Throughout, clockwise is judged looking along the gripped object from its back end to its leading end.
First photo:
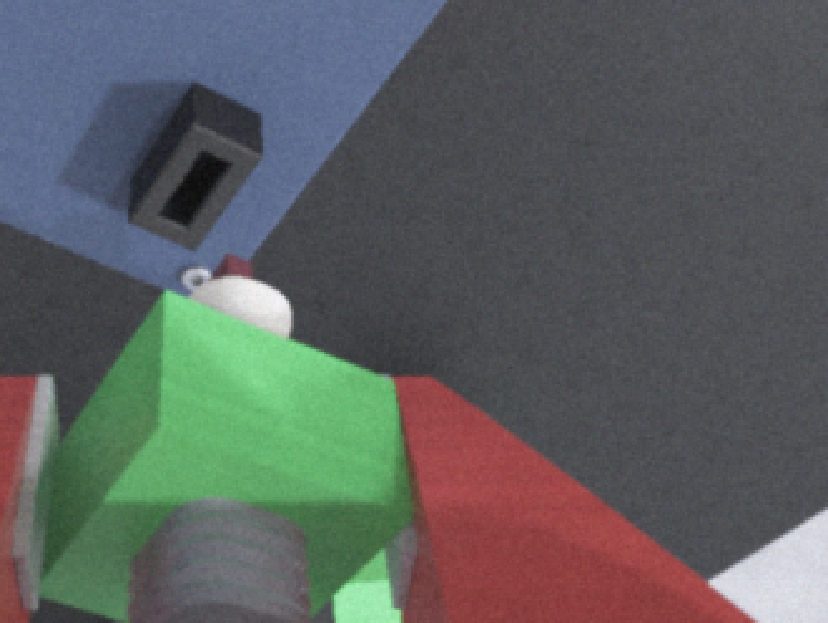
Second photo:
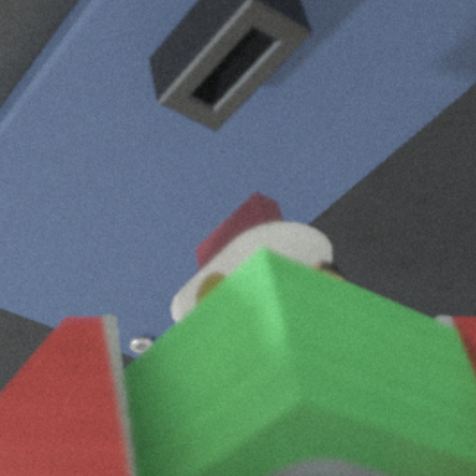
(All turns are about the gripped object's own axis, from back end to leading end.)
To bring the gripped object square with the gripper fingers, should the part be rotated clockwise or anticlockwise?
Anticlockwise
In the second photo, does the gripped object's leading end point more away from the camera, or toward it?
Away
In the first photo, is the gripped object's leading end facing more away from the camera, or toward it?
Away
